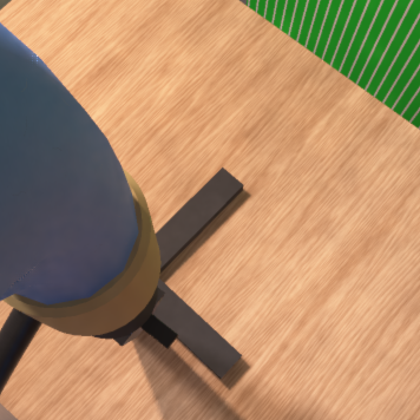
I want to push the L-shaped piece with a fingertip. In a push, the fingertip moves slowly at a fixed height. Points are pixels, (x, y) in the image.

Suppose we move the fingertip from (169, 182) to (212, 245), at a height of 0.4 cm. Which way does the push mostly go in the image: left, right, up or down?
down

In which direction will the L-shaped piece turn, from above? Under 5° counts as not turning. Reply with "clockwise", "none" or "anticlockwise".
clockwise
